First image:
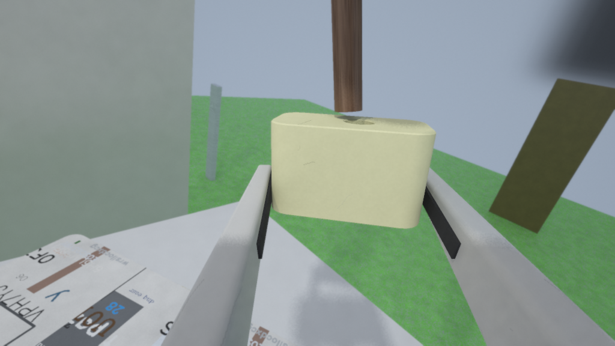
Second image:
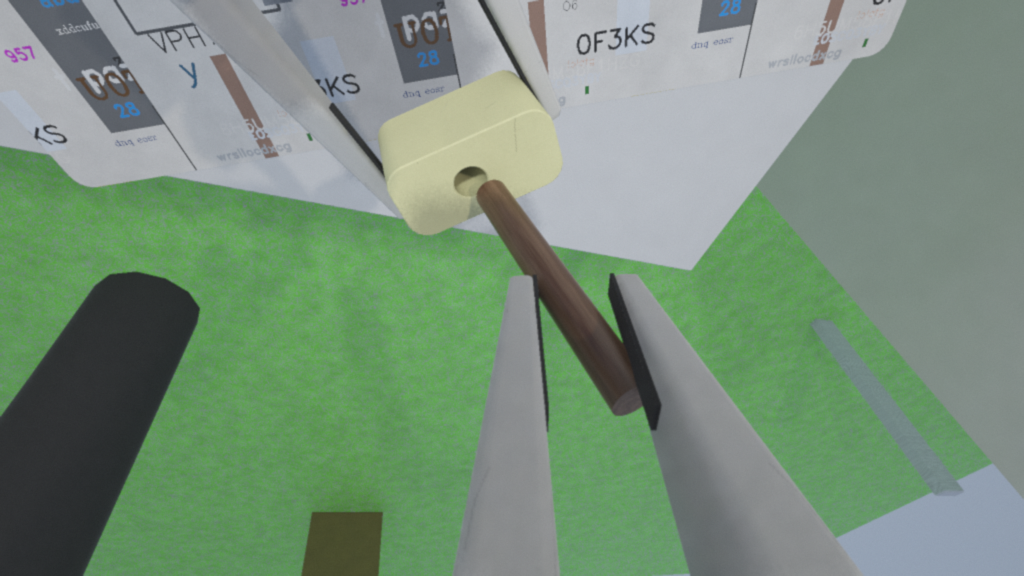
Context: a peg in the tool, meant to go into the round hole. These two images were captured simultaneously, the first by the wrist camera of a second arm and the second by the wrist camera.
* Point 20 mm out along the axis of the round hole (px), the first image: [368, 37]
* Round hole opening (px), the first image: [359, 121]
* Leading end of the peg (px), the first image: [348, 110]
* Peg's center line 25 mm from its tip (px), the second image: [535, 258]

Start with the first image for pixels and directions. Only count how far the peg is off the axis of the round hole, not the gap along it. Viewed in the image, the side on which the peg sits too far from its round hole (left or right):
Left

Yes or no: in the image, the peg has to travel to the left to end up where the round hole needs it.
No
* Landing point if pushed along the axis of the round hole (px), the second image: [489, 189]
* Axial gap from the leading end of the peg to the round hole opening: 2 mm
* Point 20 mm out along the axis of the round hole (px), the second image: [492, 233]
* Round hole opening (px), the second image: [471, 182]

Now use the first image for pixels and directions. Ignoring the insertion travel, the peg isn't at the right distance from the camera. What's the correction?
Bring it closer to the camera.
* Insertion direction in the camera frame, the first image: [-0.04, 0.94, 0.34]
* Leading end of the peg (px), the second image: [491, 194]
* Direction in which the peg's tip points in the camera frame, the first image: [0.06, 0.95, 0.29]
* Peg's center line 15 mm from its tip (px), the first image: [347, 51]
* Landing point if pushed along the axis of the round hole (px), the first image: [347, 118]

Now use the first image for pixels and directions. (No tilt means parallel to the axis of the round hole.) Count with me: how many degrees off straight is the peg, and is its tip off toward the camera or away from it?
2 degrees, toward the camera.

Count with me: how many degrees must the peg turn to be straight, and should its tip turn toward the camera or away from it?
2 degrees, away from the camera.

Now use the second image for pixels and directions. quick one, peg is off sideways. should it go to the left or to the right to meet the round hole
to the left
